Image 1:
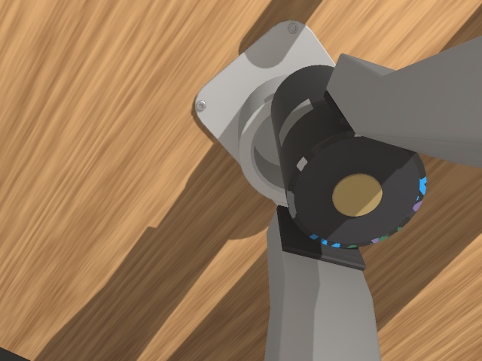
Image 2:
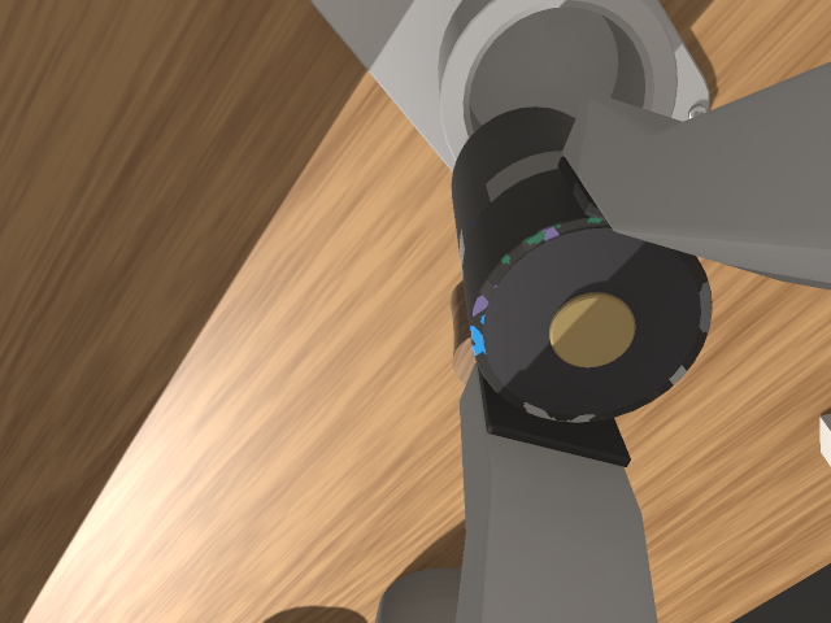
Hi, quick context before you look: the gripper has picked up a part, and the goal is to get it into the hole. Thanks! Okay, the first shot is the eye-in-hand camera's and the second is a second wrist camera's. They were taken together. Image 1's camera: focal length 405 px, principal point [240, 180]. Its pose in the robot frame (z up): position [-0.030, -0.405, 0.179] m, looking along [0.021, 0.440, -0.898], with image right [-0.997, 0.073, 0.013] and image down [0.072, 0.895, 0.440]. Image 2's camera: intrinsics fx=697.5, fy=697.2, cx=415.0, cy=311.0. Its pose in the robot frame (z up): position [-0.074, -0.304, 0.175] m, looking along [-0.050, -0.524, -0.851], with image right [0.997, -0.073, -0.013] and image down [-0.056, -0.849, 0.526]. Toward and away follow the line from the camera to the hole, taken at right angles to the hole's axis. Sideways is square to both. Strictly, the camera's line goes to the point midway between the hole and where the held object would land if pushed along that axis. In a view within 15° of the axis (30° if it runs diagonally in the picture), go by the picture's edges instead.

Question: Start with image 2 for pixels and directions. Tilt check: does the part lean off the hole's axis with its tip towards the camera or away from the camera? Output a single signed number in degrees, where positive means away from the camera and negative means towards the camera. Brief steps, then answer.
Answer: Tip at [528, 184]
50 mm back along its center line: [575, 291]
If it were straight, that would be at [568, 305]
The difference has a component of 10.3 px towards the camera
At about 5.56 px/mm, that's 10.3 / 5.56 = 1.9 mm
Its back end leans asin(1.9 / 50) = 2° that way, so its tip points away from the camera
Answer: 2

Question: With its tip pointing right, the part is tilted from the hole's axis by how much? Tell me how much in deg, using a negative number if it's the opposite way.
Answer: -2

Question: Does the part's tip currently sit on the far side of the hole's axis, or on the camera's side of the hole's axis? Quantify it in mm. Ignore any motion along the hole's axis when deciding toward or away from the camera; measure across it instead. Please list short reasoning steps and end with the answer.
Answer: Image 2: tip at [528, 184], hole at [557, 102]
Image 1: tip at [315, 109], hole at [299, 151]
Let g be the gap along the axis, d the offset away from image 2's camera, and s the offset to the right in image 2
s ≈ -12.0 mm
In image 2 it looks 11.1 mm out along the axis: 0.31 g + 0.94 d + 0.12 s = 11.1
In image 1 it looks -12.5 mm out along the axis: 0.4 g - 0.91 d + 0.08 s = -12.5
Solving: g = 0.9 mm, d = 13.1 mm
Answer: 13.1 mm to the far side

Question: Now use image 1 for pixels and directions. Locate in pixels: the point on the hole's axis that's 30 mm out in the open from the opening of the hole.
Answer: [312, 186]

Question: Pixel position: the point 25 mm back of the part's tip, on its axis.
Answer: [327, 135]

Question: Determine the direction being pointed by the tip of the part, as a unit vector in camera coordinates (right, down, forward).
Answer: [0.00, -0.48, 0.88]

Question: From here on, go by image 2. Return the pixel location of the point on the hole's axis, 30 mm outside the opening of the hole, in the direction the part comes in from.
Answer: [586, 152]

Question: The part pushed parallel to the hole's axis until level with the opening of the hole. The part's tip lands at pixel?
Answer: [527, 183]

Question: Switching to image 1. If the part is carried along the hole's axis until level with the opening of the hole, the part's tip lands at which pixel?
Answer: [314, 108]

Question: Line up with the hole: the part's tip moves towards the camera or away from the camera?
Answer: away

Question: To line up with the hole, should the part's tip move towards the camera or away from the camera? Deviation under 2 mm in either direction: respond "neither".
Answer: away
